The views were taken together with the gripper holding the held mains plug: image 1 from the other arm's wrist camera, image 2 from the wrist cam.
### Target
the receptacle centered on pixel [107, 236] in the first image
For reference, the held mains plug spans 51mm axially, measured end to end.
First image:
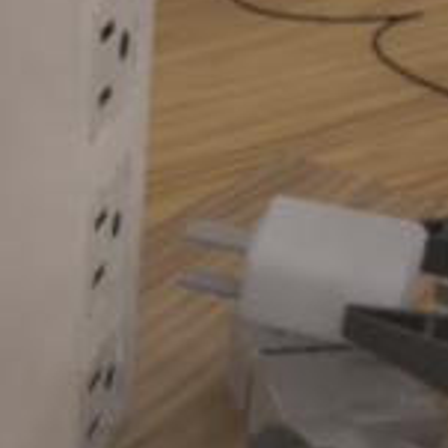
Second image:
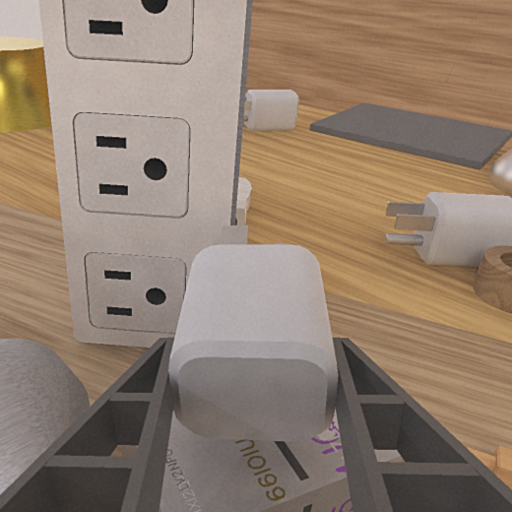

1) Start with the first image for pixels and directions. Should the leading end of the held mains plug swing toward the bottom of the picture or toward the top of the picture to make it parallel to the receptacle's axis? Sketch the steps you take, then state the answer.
Leading end at (189, 241)
50 mm back along its center line: (410, 289)
If it were straight, that would be at (412, 282)
The difference has a component of 7.6 px toward the bottom of the picture
At about 4.6 px/mm, that's 7.6 / 4.6 = 1.7 mm
Its rear end leans asin(1.7 / 50) = 2° that way, so its leading end points toward the top of the picture
=> Down
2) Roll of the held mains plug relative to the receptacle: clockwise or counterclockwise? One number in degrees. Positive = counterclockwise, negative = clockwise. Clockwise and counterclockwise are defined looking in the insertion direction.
6
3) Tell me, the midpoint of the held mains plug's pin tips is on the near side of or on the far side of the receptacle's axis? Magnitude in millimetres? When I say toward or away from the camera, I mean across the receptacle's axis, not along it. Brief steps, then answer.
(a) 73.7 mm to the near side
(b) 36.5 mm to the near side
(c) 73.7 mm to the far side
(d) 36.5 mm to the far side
The first image: leading end at (189, 241), receptacle at (107, 236)
The second image: leading end at (256, 250), receptacle at (132, 167)
Let g be the gap along the axis, d the offset away from the first image's camera, and s the offset downward in the first image
s ≈ -2.2 mm
In the first image it looks 19.0 mm out along the axis: 0.97 g + 0.26 d = 19.0
In the second image it looks 36.5 mm across the axis (right is positive): 1.0 d = 36.5
Solving: g = 9.8 mm, d = 36.5 mm
=> d
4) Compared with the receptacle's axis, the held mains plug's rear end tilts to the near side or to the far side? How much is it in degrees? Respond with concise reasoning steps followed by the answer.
If it were straight, the held mains plug would be seen about 79° from end-on
It's seen about 78° from end-on
Its rear end leans 79 - 78 = 1° to the near side, so its leading end points to the far side
=> 1° to the near side
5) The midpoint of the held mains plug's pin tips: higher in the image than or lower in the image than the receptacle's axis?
Higher
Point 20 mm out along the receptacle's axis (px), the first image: (202, 254)
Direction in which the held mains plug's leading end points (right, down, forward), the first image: [-0.92, -0.21, 0.34]
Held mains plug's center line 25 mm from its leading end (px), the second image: (254, 309)
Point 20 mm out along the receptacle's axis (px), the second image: (114, 198)
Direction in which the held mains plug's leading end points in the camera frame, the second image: [0.10, -0.51, 0.86]
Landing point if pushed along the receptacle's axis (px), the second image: (255, 232)
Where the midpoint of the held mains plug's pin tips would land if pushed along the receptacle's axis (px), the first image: (148, 233)
